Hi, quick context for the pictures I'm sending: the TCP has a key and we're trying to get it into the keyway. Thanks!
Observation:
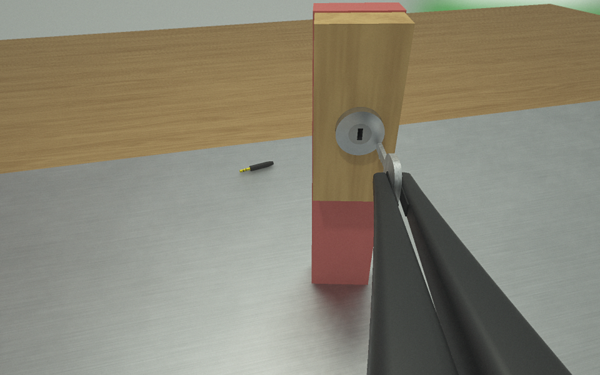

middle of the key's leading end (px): (378, 146)
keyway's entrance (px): (360, 134)
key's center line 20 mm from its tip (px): (385, 163)
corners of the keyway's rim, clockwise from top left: (357, 128), (363, 128), (362, 140), (356, 140)
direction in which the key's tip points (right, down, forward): [0.00, -0.53, 0.85]
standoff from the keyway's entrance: 2.3 mm
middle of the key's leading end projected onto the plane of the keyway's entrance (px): (377, 144)
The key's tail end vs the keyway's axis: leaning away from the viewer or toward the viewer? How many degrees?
toward, 2.8 deg
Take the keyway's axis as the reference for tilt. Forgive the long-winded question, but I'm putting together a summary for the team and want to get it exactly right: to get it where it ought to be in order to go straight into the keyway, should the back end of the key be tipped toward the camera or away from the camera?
Away
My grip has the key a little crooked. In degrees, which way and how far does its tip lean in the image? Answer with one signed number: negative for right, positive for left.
3.4°
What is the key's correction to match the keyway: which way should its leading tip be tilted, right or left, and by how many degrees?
Right, 3.4 degrees
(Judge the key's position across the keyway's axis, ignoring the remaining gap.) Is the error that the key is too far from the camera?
Yes
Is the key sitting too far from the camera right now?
Yes
